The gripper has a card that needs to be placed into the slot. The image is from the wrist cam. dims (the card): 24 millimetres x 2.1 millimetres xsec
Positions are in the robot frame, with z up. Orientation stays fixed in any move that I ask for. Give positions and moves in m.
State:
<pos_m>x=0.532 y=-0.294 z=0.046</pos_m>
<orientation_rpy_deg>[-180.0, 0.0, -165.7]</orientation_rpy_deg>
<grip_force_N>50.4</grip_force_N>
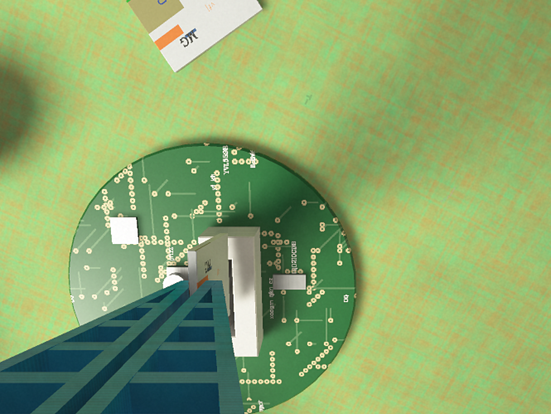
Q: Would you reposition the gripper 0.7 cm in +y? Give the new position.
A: x=0.532 y=-0.287 z=0.046
